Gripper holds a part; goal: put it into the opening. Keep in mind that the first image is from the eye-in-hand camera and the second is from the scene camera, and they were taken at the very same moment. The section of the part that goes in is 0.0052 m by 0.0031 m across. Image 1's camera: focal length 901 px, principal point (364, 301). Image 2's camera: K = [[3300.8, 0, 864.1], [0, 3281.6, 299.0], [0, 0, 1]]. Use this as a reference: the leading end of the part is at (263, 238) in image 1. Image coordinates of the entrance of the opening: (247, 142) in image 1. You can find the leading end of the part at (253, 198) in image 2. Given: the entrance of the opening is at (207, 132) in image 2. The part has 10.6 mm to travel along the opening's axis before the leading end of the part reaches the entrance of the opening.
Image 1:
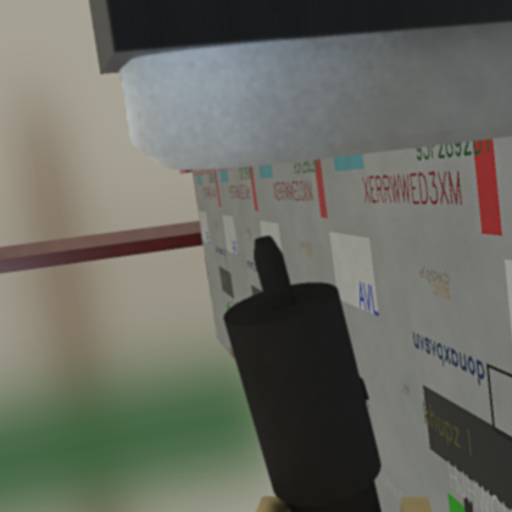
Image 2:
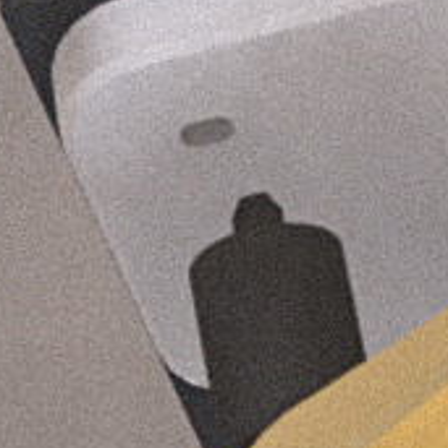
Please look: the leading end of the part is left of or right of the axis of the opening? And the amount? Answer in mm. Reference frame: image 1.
right, 0.5 mm

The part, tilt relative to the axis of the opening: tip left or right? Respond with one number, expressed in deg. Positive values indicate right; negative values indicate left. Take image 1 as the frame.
-8.0

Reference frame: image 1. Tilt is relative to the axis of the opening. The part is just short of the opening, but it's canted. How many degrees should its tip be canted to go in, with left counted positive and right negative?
-8.0°

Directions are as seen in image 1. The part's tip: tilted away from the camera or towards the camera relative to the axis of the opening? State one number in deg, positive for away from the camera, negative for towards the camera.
-1.5

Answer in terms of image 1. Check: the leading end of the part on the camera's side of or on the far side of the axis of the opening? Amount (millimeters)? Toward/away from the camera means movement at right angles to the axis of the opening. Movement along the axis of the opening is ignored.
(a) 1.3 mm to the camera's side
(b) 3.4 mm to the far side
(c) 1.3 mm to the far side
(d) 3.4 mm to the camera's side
d

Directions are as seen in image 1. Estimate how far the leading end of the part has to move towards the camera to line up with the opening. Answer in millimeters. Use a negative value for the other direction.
-3.4

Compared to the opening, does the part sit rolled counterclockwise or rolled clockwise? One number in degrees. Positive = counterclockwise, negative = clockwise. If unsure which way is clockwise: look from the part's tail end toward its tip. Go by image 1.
1.3
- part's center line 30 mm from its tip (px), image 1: (326, 474)
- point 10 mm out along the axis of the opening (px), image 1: (258, 229)
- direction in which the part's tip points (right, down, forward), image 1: [-0.22, -0.93, -0.28]
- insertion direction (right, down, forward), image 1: [-0.09, -0.97, -0.24]
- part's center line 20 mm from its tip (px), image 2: (286, 367)
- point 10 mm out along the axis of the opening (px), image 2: (219, 204)
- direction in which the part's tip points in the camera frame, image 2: [-0.25, -0.83, 0.50]
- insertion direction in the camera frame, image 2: [-0.24, -0.75, 0.62]
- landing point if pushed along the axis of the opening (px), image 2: (240, 123)
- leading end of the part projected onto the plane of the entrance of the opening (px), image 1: (252, 143)
